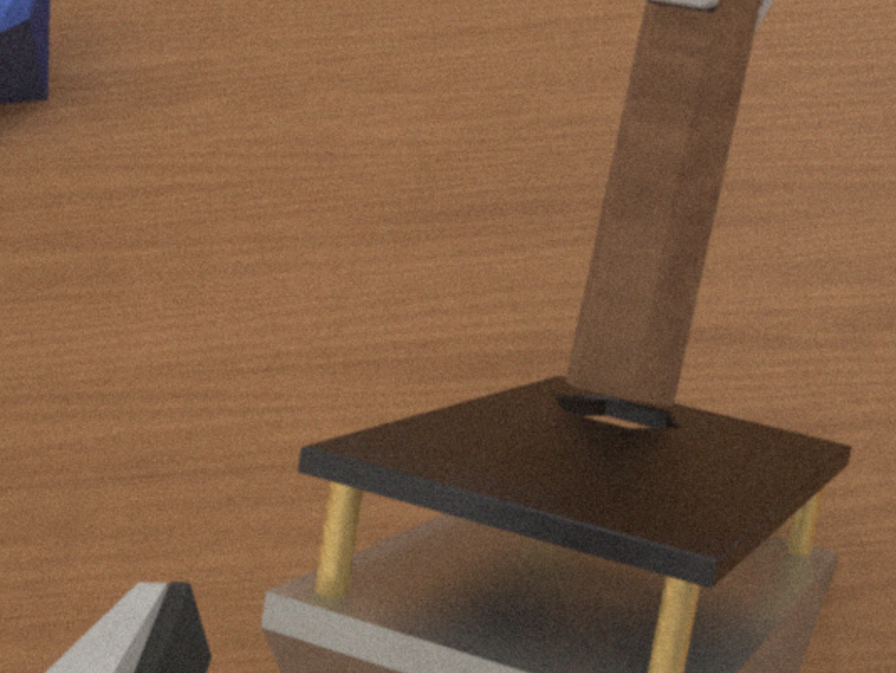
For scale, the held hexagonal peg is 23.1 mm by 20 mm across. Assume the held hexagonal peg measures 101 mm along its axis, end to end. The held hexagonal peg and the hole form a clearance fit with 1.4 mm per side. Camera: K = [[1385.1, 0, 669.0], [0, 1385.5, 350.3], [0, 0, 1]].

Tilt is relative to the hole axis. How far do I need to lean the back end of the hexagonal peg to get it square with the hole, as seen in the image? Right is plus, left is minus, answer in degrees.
-1.9°

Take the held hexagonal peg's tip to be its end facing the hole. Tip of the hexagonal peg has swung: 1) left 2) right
1

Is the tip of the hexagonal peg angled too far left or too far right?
Too far left

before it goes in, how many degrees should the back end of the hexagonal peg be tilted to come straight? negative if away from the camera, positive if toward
+6.6°

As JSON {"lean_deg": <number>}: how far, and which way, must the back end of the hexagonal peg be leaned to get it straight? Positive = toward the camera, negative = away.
{"lean_deg": 6.6}
